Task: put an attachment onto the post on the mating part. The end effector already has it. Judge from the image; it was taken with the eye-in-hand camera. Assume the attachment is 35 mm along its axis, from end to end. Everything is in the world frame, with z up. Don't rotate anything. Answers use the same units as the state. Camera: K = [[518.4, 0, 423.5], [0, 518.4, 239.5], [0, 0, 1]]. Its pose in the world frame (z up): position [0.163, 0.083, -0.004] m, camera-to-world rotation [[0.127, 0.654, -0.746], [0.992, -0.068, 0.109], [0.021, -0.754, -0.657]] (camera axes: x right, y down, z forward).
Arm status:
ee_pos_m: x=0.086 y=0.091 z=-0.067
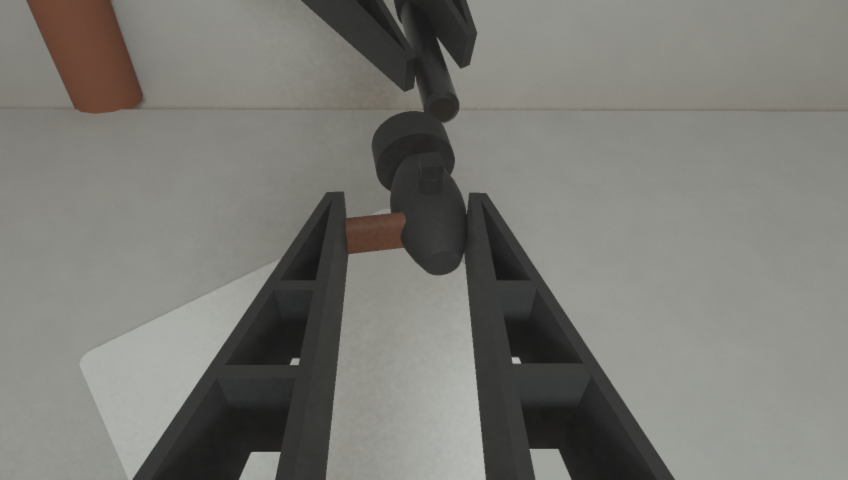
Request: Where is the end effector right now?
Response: x=0.086 y=0.091 z=-0.067
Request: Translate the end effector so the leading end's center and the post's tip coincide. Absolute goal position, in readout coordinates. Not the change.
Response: x=0.074 y=0.100 z=-0.066
